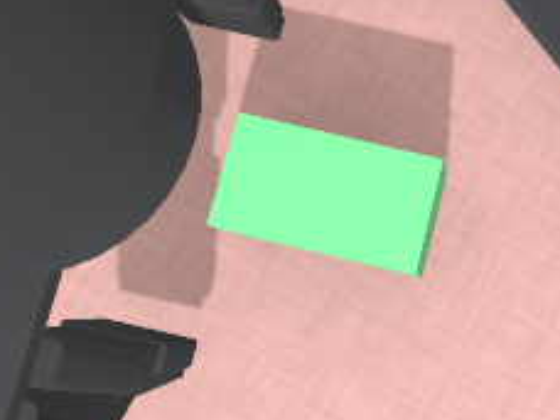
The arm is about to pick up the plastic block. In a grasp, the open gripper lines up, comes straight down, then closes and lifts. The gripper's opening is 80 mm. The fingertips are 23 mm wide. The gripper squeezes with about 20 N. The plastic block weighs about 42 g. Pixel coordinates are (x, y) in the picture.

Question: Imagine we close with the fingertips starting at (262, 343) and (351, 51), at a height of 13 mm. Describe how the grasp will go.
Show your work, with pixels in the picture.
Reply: Way in: clear.
The fingers overlap it by 18 mm from their tips.
Width at the pads: 29 mm
Once gripped, the pads press on it head-on.
Weight: about 42 g
Center of mass: (334, 198), 7 mm horizontally from the middle of where it's gripped
The pads can hold that.
Answer: It's held firmly, and lifts cleanly.
